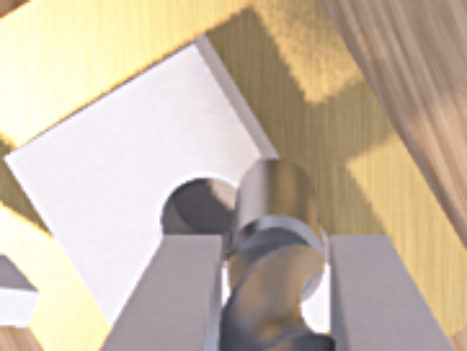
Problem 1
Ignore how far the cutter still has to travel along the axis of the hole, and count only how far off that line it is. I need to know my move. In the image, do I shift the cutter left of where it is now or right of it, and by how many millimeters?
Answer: Left of it, 11.0 mm

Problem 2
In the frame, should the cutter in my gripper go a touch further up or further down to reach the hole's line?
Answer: down
